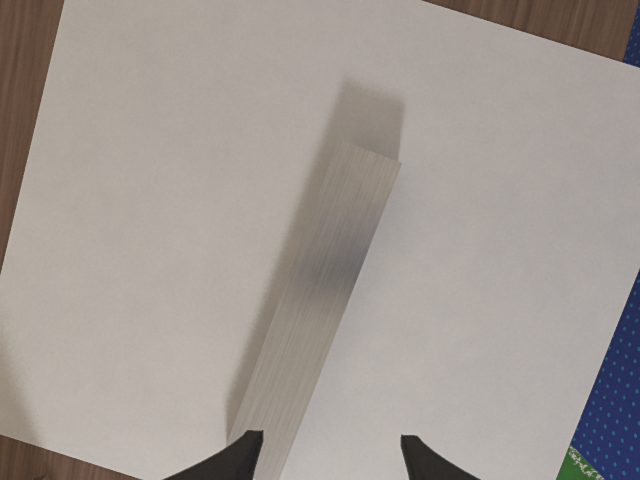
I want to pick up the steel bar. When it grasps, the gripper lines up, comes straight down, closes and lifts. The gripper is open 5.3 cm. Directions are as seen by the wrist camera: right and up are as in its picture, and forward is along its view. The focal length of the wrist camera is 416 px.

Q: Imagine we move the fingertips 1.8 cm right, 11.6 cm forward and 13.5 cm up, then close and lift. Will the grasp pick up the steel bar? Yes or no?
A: No
